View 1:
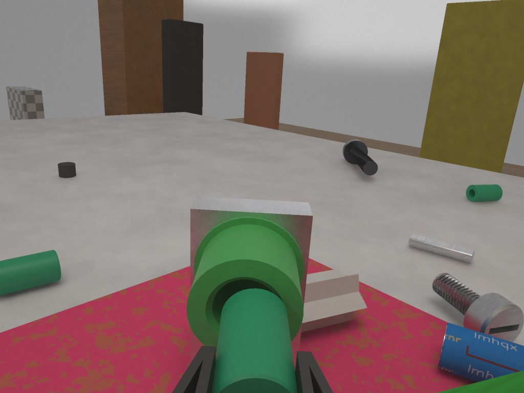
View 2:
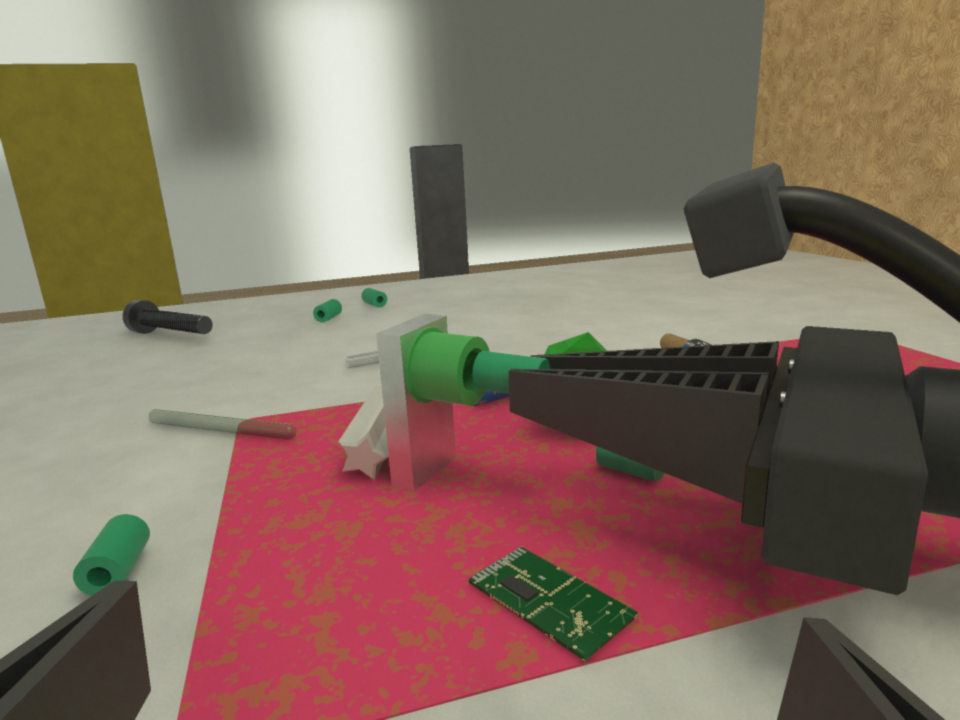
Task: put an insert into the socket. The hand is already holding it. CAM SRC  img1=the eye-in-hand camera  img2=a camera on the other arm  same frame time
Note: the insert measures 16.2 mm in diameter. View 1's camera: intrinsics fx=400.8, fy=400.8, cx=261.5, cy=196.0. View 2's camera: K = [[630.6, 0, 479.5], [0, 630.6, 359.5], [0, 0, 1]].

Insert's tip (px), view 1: (254,317)
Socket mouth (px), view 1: (245,312)
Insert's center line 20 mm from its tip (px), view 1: (254,379)
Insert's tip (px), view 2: (481,369)
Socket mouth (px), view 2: (474,371)
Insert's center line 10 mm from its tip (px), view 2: (503,372)
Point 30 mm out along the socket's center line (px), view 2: (540,380)
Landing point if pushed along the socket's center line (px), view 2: (477,369)
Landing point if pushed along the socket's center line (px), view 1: (254,312)
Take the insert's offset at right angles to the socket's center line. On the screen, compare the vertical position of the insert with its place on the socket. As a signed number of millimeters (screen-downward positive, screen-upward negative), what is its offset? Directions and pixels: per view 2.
-1.0 mm
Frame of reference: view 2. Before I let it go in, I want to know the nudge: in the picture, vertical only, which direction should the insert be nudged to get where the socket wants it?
Down
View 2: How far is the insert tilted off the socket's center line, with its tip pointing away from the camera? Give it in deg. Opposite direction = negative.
-2
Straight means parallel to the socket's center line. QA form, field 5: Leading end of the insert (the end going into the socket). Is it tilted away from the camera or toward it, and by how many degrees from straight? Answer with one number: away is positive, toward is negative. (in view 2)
-2°
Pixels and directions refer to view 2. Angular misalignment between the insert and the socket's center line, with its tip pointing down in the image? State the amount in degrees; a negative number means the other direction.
0
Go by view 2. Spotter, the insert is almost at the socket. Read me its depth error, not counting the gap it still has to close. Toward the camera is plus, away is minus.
-2.1 mm
